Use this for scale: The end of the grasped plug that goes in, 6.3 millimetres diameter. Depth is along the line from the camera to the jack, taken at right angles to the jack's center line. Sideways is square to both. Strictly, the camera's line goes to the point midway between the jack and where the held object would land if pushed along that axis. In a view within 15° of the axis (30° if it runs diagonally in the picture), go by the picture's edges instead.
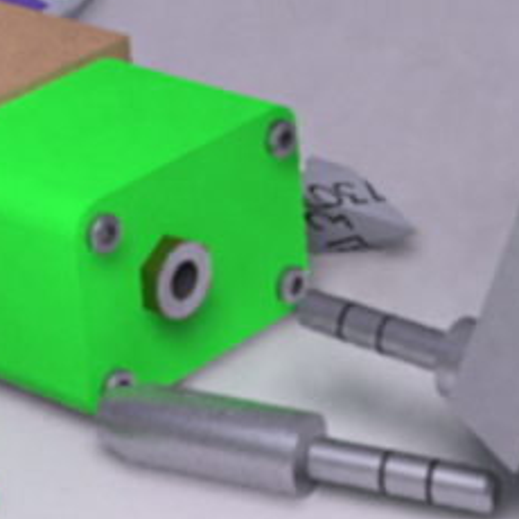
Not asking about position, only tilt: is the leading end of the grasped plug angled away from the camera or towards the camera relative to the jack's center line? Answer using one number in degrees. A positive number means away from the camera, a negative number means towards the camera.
0
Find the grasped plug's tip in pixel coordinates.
(305, 307)
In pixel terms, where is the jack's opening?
(184, 280)
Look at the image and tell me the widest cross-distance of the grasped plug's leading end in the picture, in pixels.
29 px
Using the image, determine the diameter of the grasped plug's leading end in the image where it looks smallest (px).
17 px
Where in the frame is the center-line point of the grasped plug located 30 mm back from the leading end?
(459, 358)
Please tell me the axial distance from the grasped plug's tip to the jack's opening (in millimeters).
23.8 mm
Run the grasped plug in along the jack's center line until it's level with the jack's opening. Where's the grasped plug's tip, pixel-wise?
(192, 268)
